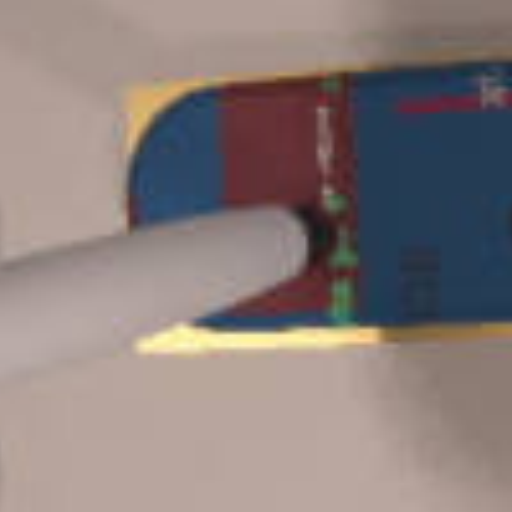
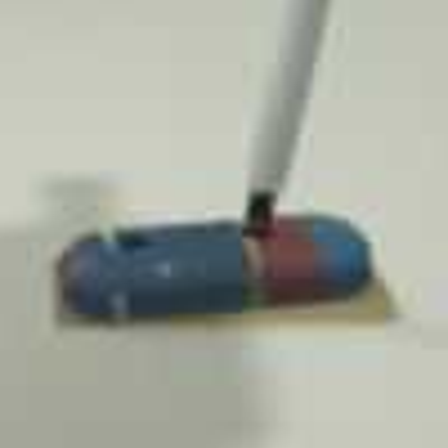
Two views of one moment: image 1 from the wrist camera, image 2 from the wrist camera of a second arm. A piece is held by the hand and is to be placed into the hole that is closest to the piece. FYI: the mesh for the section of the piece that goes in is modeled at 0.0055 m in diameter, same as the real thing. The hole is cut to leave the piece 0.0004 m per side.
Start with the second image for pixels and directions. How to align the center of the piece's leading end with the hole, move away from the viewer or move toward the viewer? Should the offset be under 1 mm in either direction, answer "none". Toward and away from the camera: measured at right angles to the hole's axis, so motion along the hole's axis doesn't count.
none
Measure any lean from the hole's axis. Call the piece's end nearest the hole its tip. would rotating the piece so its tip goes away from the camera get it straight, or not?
yes
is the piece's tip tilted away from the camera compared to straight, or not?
no
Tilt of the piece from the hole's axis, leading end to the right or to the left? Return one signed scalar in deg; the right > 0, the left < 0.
-13
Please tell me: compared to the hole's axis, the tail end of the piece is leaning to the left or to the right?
Right
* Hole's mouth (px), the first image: [311, 235]
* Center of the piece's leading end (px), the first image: [304, 234]
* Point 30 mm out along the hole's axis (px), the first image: [223, 218]
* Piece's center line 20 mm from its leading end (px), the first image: [199, 265]
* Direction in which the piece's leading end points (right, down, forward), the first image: [0.66, -0.20, 0.73]
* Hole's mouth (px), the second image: [258, 232]
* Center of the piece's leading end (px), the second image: [257, 219]
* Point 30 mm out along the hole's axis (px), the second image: [254, 84]
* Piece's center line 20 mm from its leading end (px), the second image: [279, 118]
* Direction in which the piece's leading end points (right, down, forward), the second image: [-0.22, 0.95, 0.22]
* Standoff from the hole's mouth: 3 mm
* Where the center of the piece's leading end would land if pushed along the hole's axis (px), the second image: [258, 232]
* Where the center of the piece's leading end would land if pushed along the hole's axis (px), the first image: [311, 235]
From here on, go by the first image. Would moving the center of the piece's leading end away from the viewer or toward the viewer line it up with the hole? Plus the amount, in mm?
0 mm
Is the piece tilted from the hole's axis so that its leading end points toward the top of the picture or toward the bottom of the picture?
Up
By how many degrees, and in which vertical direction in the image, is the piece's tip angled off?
13° up
